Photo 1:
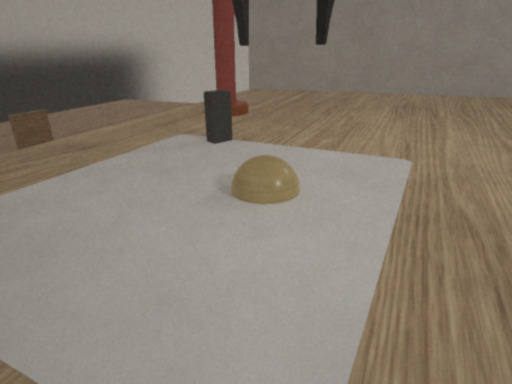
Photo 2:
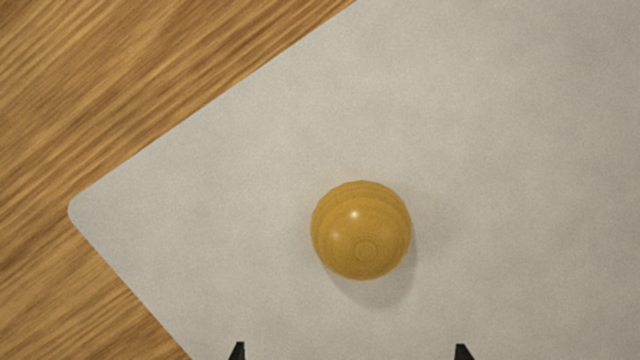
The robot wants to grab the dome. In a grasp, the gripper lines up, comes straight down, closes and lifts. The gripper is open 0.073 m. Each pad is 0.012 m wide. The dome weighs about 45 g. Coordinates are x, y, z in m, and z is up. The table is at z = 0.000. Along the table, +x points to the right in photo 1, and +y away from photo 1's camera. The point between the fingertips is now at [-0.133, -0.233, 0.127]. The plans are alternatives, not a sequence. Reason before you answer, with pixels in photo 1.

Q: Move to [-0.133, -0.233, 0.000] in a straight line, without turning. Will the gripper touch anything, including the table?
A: Path of the gripper's tip: [284, 45] to [282, 188]
Height above the table: 0.127 m to 0.000 m
After 0.103 m, a finger hits the dome at [245, 170].
Answer: Yes

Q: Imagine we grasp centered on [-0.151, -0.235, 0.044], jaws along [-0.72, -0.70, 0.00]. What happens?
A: Open fingertips: [232, 153] and [289, 138]
Their height above the table: 0.044 m
Way in: clear.
Between the pads: nothing. They close 0.011 m short of it.
Answer: The fingers miss it, and close on air.
